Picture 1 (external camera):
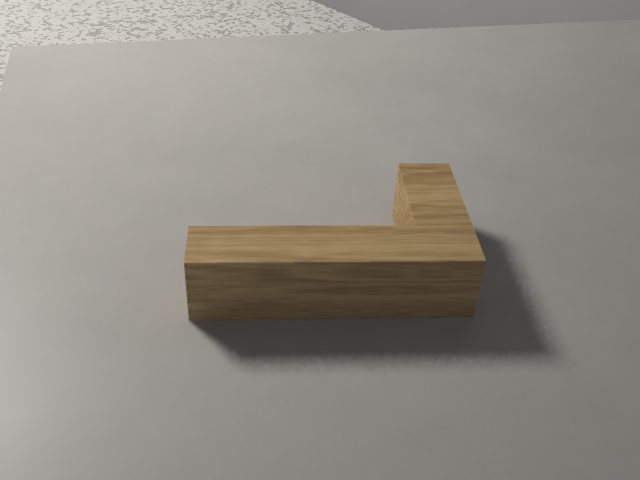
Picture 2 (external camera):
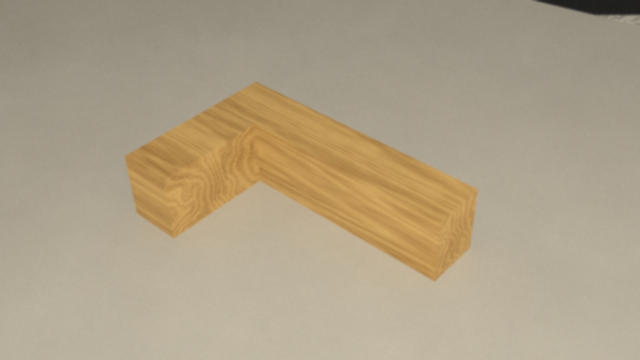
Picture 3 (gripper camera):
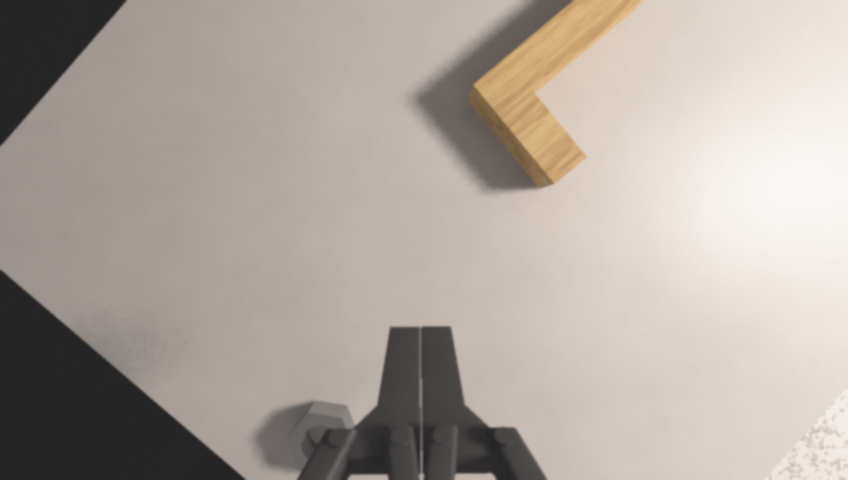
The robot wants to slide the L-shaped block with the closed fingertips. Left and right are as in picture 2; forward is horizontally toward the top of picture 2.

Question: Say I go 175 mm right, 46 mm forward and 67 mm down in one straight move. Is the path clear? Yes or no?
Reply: Yes
